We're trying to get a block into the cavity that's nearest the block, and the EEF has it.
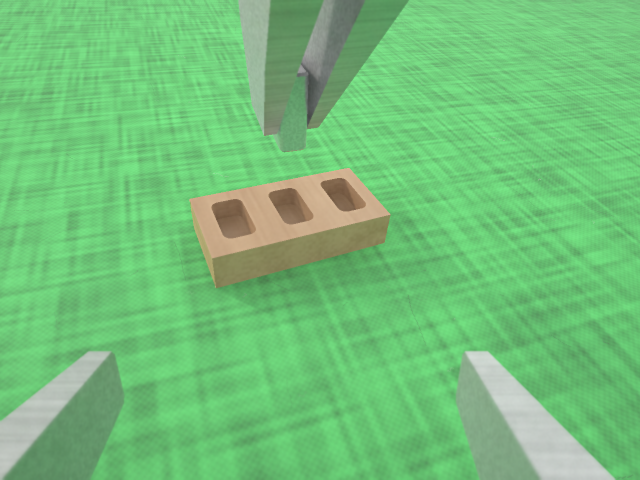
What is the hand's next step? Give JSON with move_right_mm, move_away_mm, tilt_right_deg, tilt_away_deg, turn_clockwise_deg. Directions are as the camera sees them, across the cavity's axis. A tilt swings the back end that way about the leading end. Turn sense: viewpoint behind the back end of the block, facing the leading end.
{"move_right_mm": 1.9, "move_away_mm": -5.3, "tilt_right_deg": 1, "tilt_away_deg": 1, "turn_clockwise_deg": -6}

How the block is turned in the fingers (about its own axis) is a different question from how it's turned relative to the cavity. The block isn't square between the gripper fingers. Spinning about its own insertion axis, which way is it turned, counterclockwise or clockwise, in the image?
clockwise

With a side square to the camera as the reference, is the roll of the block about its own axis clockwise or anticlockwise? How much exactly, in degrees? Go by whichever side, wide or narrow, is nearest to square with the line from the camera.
Anticlockwise, 15°
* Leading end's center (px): (286, 138)
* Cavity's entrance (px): (290, 205)
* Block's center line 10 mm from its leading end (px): (286, 113)
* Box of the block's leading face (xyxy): [270, 125, 304, 152]
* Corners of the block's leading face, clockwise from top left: (270, 127), (290, 125), (304, 149), (282, 152)
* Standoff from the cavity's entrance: 27.2 mm
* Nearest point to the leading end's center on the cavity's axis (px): (291, 145)
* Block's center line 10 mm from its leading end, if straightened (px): (287, 113)
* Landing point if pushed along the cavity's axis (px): (285, 197)
